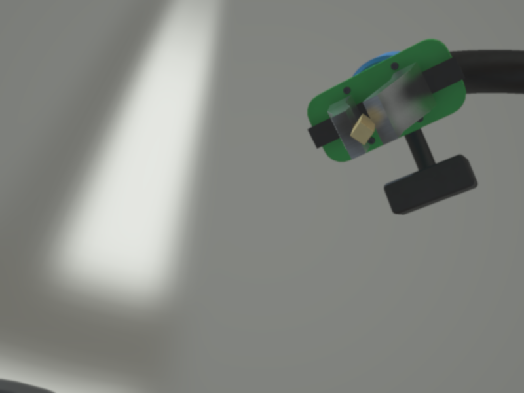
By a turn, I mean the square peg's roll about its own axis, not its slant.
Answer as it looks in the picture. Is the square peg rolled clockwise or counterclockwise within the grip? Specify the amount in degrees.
counterclockwise, 29°
